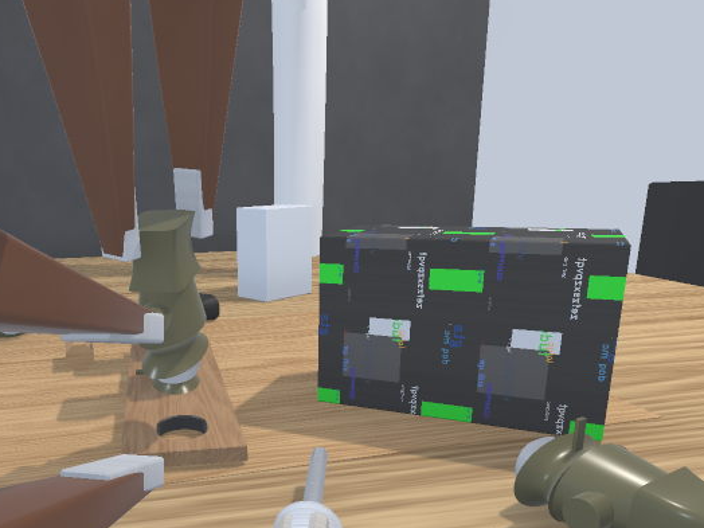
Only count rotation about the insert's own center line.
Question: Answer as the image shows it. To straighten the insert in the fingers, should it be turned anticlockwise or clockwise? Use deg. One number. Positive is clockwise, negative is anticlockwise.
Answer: 26
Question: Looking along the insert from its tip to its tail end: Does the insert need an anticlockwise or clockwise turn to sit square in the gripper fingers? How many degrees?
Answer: Anticlockwise, 26°
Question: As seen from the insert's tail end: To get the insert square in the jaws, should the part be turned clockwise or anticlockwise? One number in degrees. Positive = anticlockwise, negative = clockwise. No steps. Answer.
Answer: -26
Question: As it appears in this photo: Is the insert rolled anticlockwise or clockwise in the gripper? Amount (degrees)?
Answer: Anticlockwise, 26°
